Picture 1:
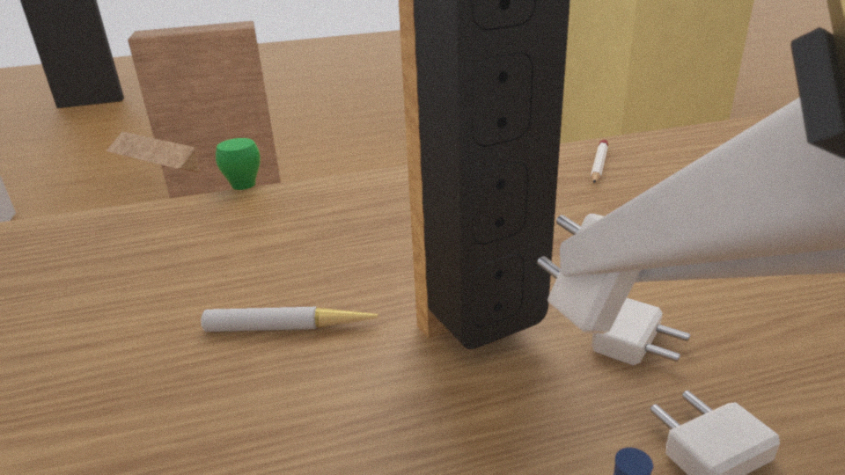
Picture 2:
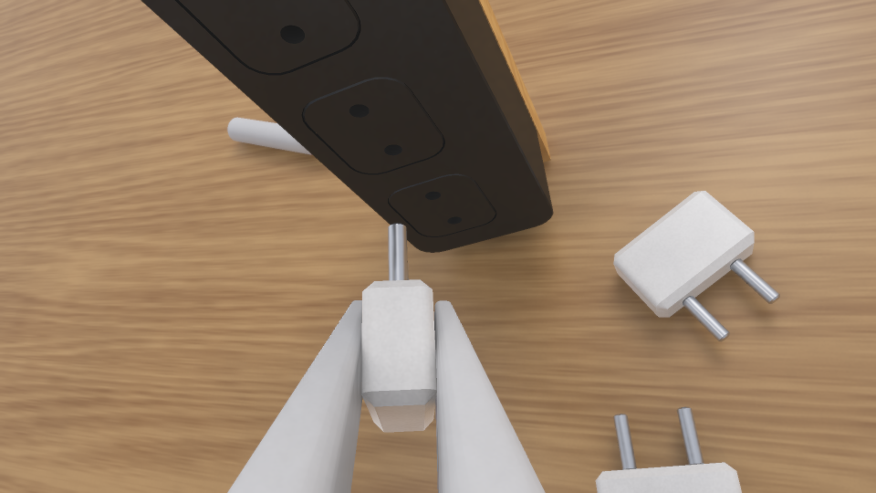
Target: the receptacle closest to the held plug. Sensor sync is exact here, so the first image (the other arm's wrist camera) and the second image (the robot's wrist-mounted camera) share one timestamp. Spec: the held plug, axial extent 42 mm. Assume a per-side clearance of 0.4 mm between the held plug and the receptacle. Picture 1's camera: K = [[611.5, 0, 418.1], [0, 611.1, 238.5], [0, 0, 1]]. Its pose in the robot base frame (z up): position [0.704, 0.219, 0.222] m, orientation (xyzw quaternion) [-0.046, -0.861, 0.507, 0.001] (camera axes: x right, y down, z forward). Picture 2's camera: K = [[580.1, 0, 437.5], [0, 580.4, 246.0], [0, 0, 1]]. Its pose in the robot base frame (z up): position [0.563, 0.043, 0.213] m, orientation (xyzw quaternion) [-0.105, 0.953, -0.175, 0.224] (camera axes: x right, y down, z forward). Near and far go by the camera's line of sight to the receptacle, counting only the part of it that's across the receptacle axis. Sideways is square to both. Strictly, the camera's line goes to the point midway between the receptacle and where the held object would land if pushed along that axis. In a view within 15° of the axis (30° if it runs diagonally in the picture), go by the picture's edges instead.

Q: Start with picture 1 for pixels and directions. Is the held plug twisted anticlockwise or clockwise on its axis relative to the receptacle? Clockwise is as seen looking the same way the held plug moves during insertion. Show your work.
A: Across its tip, its midline runs from [539, 264] to [561, 214]
Matched to the receptacle, that would run from [548, 264] to [552, 215]
So it's rolled about 25° clockwise
=> clockwise
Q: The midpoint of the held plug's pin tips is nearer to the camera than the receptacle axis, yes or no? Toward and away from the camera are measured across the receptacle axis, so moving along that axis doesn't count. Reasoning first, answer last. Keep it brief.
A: Picture 1: tip at [550, 240], receptacle at [500, 203]
Picture 2: tip at [398, 244], receptacle at [377, 131]
Let g be the gap along the axis, d the offset away from picture 1's camera, and s the offset downward in picture 1
s ≈ 1.4 mm
In picture 1 it looks 25.3 mm out along the axis: 0.68 g + 0.74 d = 25.3
In picture 2 it looks 3.8 mm across the axis (right is positive): 0.97 d - 0.24 s = 3.8
Solving: g = 32.6 mm, d = 4.3 mm
=> no
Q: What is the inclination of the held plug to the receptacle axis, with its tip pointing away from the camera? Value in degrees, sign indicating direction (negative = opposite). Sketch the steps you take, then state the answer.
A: Tip at [550, 240]
30 mm back along its center line: [598, 274]
If it were straight, that would be at [601, 273]
The difference has a component of 1.6 px nearer to the camera
At about 1.66 px/mm, that's 1.6 / 1.66 = 1.0 mm
Its back end leans asin(1.0 / 30) = 2° that way, so its tip points further from the camera
=> 2
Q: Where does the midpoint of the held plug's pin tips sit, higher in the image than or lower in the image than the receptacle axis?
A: lower
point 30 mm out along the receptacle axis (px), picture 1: [542, 230]
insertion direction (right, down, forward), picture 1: [-0.47, -0.41, 0.78]
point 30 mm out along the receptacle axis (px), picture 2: [382, 230]
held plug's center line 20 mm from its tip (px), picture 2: [400, 322]
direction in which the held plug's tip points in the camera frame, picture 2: [-0.05, -0.90, 0.43]
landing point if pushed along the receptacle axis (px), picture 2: [391, 136]
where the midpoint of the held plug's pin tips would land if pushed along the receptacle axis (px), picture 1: [504, 210]
